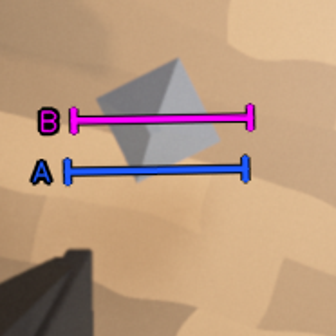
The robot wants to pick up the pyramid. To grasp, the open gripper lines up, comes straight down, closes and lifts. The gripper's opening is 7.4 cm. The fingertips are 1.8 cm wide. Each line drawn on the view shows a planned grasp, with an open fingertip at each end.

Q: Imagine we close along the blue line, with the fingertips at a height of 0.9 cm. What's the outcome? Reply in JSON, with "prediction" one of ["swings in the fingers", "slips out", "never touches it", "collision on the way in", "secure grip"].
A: {"prediction": "slips out"}
